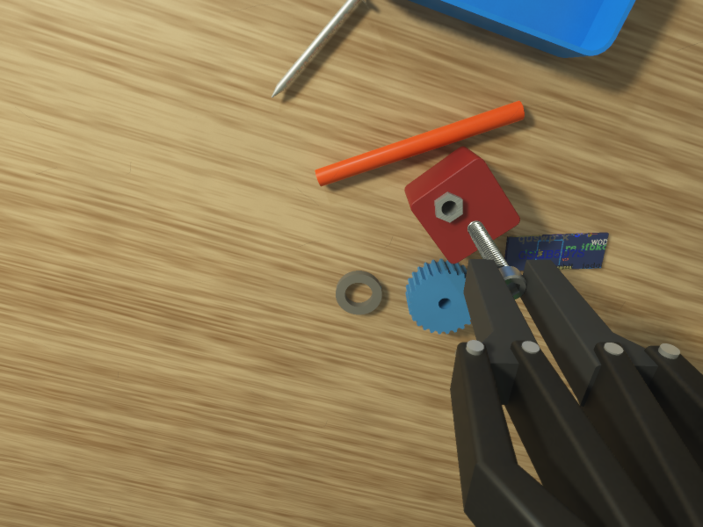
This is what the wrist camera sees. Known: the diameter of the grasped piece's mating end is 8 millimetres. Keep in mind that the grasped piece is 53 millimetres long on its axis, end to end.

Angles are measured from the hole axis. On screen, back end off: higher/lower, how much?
Lower, 7°
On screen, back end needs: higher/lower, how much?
Higher, 7°
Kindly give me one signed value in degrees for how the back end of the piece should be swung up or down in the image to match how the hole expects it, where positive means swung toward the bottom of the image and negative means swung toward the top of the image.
-7°
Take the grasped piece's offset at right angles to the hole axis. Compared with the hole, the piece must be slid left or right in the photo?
Left
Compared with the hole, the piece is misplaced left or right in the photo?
Right
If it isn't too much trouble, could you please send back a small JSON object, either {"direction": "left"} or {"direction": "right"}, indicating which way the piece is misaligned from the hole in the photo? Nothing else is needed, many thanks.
{"direction": "right"}
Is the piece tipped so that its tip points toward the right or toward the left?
Its tip points toward the left.
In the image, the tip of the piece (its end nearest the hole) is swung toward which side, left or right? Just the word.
left
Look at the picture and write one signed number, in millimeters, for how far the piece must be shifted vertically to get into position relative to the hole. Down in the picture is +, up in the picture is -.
+1.7 mm
